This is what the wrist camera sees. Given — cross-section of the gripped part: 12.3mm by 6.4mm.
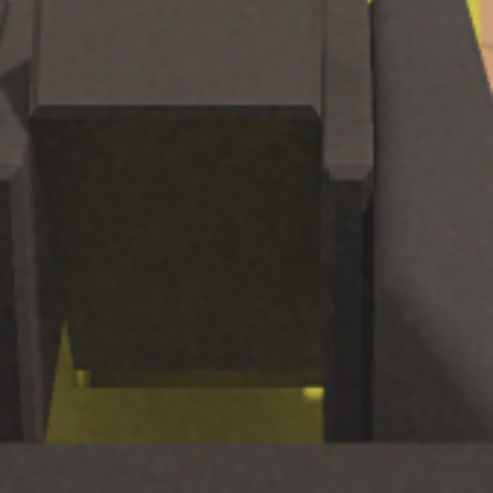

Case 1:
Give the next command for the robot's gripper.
It's lined up and straight, so guide it straight in.
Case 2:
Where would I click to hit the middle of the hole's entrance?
(199, 326)
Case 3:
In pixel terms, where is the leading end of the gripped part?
(200, 315)
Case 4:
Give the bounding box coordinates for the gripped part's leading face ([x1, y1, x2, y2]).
[83, 265, 314, 366]
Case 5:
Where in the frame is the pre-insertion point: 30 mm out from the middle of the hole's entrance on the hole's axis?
(173, 24)
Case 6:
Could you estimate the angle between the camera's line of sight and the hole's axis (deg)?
24.8°
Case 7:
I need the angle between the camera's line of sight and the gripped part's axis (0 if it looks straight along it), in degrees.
25.0°
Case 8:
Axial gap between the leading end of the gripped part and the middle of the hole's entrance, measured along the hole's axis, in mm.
1 mm
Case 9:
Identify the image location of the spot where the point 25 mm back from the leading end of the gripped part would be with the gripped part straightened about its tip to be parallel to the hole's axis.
(178, 68)
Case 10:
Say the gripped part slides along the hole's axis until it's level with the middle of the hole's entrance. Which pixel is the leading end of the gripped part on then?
(200, 326)
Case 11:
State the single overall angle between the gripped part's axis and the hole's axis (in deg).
0.1°
